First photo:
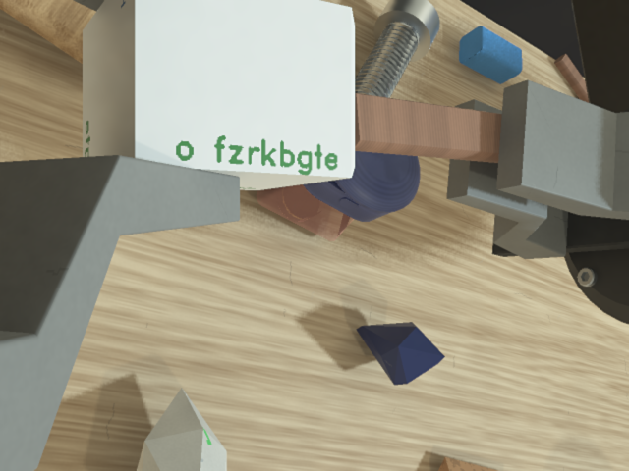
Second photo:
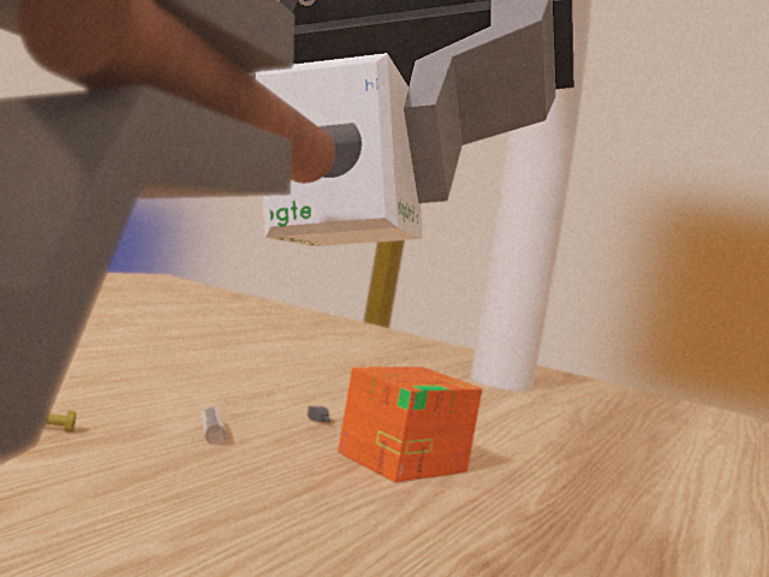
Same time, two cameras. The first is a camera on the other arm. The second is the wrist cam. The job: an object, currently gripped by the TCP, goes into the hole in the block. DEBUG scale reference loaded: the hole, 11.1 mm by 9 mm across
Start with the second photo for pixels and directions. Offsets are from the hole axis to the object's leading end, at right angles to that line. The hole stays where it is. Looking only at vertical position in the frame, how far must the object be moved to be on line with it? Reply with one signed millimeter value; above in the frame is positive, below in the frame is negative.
+3 mm

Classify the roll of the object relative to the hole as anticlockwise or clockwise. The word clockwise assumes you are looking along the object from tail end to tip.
Clockwise

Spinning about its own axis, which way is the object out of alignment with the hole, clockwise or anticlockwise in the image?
It's out clockwise.
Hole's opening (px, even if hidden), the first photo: (307,103)
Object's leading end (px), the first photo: (348,121)
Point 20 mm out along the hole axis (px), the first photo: (405,116)
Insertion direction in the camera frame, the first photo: [-0.86, 0.00, -0.52]
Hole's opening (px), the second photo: (330,145)
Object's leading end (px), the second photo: (305,152)
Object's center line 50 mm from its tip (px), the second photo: (148,59)
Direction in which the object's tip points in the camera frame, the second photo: [0.19, 0.00, 0.98]
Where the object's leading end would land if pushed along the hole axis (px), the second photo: (322,162)
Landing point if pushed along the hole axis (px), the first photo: (298,115)

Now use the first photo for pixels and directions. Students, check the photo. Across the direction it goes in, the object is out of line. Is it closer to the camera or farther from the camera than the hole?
Farther
